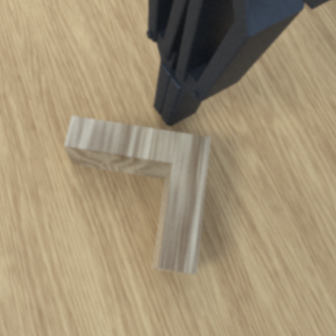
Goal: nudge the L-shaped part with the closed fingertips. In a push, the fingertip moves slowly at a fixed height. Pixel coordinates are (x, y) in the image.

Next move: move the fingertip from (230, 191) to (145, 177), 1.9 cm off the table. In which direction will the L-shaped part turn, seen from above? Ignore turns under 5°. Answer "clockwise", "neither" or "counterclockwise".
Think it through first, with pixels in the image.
In the image, it goes mostly left.
The center of mass is at (153, 179).
The push's line passes through the center of mass.
Pushing left, through the center of mass, slides it with almost no turn.
Answer: neither
